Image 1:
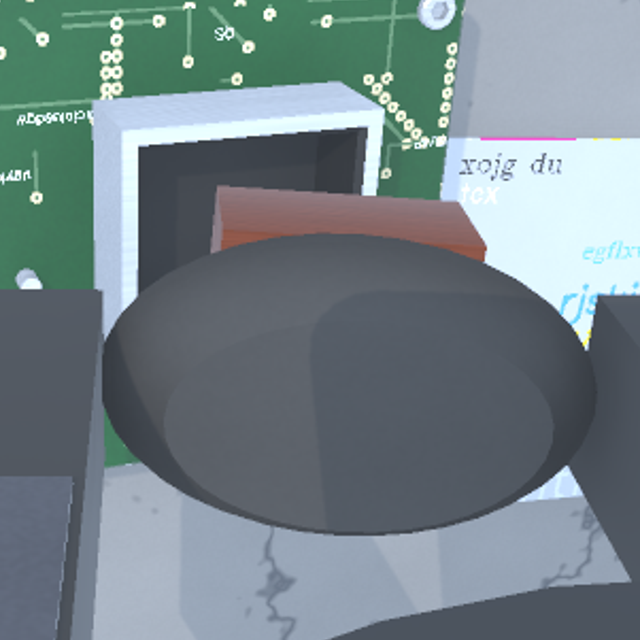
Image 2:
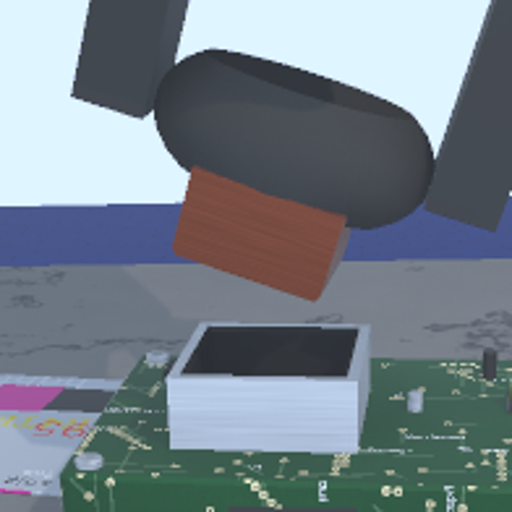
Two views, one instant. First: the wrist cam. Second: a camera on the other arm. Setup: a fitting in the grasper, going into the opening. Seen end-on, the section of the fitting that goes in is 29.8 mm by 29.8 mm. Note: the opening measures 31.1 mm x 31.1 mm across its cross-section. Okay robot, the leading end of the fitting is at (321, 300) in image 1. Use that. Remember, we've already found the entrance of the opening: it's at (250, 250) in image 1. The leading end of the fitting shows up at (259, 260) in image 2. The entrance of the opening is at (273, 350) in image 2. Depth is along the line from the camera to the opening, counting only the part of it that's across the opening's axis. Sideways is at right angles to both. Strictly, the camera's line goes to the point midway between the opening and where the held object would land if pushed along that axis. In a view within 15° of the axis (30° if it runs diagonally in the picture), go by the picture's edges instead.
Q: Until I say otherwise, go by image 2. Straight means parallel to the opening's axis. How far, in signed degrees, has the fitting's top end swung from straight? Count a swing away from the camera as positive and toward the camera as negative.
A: -4°
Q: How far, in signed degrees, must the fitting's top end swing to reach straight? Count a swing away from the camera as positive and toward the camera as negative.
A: +4°
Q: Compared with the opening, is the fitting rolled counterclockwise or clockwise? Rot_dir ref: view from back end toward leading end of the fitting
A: Clockwise
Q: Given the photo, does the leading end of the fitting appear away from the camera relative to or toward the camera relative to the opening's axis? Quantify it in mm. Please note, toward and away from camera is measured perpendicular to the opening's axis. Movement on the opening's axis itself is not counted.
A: Away, 0.3 mm
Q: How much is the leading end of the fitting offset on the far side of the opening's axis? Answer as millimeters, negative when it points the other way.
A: 0.3
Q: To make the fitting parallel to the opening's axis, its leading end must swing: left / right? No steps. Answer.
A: Right
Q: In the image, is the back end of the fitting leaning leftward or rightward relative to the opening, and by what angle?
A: Rightward, 17°
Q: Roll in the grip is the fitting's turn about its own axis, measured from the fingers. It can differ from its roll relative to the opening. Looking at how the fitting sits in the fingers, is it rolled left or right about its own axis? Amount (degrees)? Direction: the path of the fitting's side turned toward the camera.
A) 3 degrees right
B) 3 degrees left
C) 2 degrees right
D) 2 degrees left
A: B
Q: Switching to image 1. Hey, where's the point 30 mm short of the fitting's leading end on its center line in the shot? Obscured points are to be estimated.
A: (352, 410)
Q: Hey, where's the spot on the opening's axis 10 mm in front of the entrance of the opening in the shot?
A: (277, 277)
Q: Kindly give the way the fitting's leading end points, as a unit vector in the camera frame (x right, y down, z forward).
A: [0.01, -0.46, 0.89]
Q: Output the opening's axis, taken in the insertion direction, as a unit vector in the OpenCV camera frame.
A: [-0.29, -0.46, 0.84]
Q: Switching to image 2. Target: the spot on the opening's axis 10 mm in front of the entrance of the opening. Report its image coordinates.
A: (272, 302)
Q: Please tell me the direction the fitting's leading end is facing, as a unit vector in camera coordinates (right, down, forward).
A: [-0.26, 0.82, 0.52]
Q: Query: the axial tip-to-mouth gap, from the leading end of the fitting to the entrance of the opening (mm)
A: 18.4 mm
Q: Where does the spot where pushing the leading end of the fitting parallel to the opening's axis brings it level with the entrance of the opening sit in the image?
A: (261, 349)
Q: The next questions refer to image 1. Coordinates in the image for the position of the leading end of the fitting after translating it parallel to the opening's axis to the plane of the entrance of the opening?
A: (267, 248)
